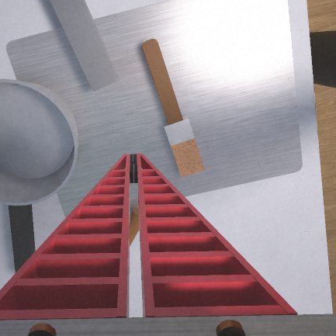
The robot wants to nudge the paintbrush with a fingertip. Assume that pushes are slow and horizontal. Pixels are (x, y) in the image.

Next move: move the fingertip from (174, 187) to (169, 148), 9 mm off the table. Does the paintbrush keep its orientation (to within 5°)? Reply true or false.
true
